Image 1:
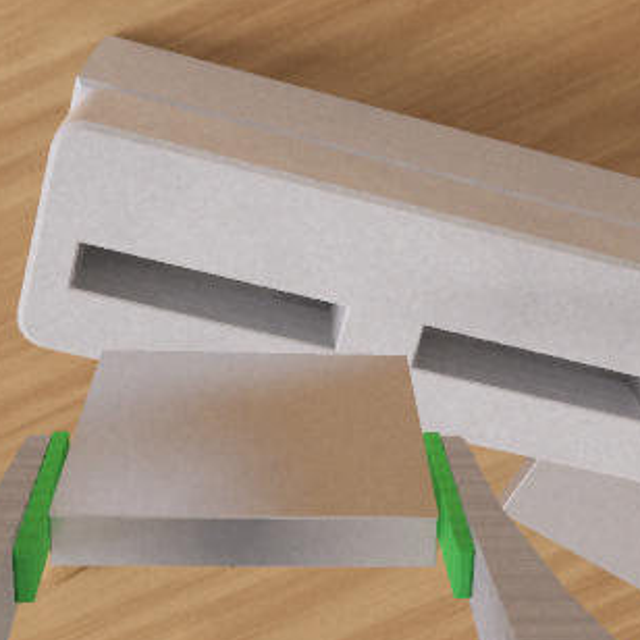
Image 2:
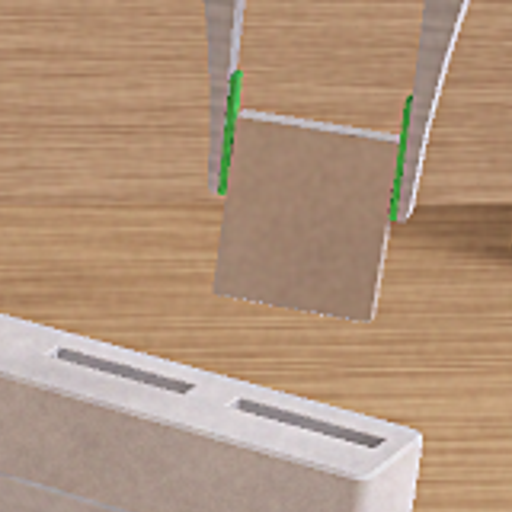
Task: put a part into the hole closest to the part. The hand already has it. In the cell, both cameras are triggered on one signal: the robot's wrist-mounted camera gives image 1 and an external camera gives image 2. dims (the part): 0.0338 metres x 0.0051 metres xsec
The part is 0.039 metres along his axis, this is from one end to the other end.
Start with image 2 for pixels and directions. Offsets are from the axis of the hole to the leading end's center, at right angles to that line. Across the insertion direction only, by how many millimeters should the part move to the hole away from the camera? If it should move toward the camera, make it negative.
-1.5 mm

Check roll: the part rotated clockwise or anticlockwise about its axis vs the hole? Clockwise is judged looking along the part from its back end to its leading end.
Anticlockwise

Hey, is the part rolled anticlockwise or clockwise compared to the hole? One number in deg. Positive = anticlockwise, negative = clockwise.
13

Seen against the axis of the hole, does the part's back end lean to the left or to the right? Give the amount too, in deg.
Right, 1°

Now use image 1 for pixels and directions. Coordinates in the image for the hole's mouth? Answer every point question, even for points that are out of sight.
(210, 297)

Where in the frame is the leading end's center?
(255, 373)

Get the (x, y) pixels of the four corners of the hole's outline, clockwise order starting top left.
(79, 242), (347, 307), (335, 350), (70, 288)

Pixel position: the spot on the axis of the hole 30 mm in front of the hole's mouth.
(201, 384)

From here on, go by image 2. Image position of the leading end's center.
(293, 305)

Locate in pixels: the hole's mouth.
(305, 421)

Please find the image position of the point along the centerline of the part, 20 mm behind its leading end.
(307, 213)

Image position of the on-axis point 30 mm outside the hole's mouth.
(322, 289)

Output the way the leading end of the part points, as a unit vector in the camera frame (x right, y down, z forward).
[-0.05, 0.85, 0.52]

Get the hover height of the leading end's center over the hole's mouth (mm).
25.3 mm

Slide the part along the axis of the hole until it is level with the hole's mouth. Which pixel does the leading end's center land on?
(279, 416)

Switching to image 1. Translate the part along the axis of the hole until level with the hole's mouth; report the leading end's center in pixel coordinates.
(256, 301)

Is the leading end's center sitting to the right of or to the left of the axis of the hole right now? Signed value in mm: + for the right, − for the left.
5.9
